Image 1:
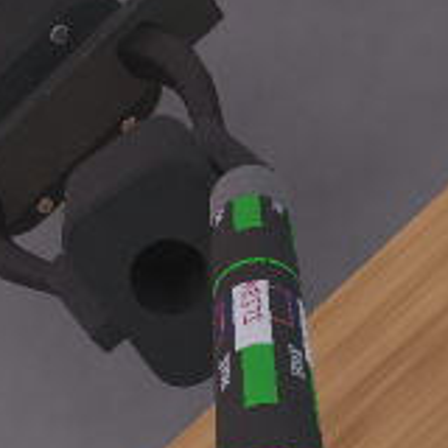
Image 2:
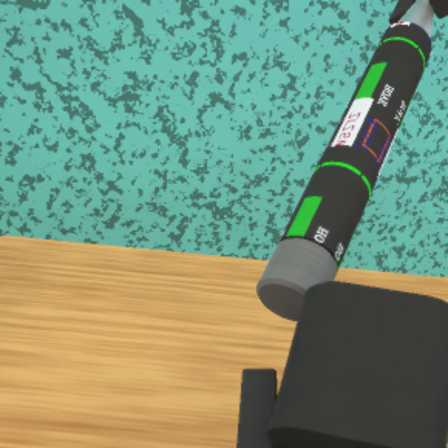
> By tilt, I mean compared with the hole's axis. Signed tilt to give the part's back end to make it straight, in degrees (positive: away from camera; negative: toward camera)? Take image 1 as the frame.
-7°

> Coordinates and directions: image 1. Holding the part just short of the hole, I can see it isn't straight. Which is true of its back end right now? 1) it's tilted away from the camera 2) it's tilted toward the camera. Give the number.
1

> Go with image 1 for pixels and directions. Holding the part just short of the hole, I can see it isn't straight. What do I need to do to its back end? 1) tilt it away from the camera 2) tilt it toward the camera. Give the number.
2

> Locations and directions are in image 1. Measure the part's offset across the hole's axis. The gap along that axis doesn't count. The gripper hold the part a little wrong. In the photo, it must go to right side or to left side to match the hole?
Left side

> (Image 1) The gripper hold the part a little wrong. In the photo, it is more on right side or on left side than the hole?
Right side

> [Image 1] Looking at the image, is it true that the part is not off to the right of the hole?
No

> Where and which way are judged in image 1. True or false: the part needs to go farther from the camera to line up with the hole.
True

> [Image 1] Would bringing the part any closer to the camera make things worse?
Yes

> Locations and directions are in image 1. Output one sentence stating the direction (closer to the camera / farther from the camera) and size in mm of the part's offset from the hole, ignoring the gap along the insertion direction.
The part is 14 mm closer to the camera.

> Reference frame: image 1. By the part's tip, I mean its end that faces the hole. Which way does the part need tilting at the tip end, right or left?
Left

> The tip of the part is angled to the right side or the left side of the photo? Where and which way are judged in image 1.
It is angled to the right side.
